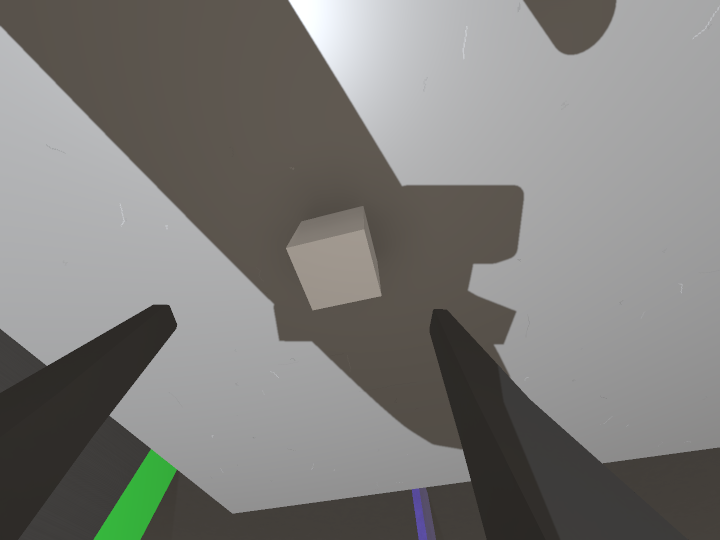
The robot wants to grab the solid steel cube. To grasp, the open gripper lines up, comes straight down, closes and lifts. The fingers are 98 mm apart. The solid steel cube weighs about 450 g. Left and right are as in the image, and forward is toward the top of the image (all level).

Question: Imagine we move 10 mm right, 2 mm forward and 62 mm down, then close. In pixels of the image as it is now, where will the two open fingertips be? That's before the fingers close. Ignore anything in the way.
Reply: (254, 244) and (423, 247)

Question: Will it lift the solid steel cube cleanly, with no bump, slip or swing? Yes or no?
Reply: Yes
